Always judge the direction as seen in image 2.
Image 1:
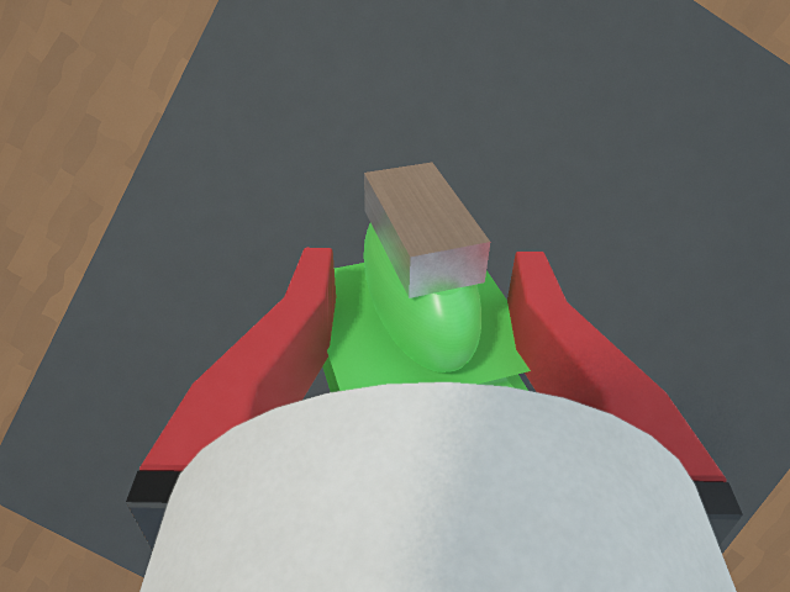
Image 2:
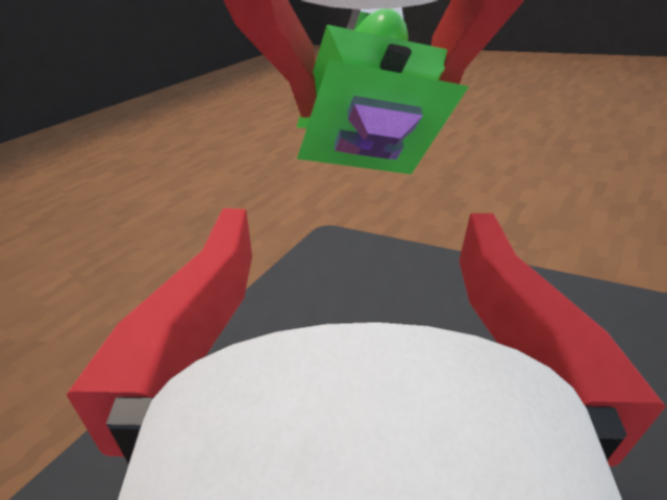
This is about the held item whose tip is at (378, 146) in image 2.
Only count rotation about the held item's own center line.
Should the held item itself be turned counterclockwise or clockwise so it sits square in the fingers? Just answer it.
counterclockwise
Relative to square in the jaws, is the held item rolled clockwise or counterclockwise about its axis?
clockwise
